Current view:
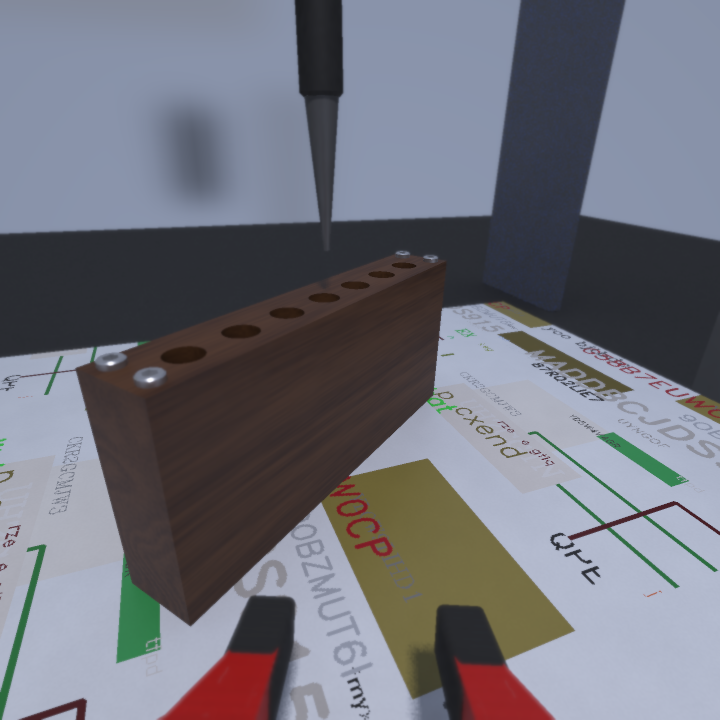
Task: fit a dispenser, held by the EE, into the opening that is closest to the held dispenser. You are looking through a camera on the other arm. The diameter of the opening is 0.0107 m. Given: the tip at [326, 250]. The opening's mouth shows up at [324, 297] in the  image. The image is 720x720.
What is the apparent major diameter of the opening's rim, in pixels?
32

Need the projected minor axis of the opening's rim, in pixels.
9

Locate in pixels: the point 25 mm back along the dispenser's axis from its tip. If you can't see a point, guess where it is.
[323, 166]

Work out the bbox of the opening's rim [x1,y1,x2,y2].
[308, 293, 340, 302]

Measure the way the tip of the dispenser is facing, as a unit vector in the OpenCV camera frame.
[0.00, 0.91, 0.42]

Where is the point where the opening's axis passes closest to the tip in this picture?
[323, 250]

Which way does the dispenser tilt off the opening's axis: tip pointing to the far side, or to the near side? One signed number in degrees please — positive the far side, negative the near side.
-1

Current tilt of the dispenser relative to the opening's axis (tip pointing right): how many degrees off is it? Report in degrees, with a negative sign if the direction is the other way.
1

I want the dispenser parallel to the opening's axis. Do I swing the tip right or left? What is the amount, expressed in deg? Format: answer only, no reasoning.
1° left

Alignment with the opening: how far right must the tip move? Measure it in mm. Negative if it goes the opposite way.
-0.9

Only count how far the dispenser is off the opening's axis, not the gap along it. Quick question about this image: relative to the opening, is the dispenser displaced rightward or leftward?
It's displaced rightward.
